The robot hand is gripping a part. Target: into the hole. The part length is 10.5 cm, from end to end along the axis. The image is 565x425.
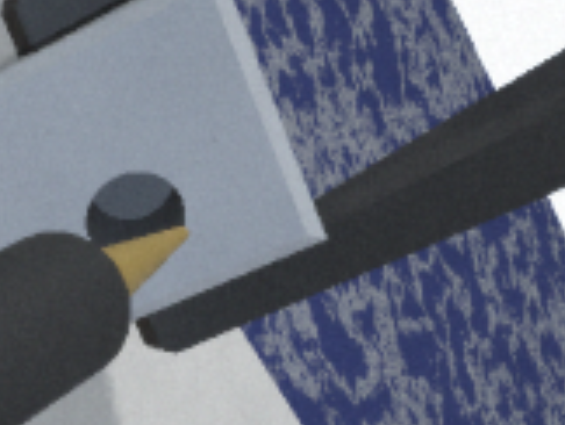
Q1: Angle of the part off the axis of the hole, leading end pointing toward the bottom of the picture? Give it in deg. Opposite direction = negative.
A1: -3

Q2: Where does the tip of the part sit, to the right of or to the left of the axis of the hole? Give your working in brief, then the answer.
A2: Leading end at [181, 233], hole at [135, 220]
Gap along the axis ≈ 23.8 mm
Pushed straight in, it lands at [173, 196]
Its miss has a component of 34.7 px right
Scale that way ≈ 7.81 px/mm
Offset = 34.7 / 7.81 = 4.4 mm
Answer: right

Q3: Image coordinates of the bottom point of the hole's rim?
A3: [128, 267]

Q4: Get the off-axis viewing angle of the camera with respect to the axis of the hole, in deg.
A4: 11 deg

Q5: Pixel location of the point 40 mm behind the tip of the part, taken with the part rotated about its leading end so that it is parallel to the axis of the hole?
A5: [202, 322]
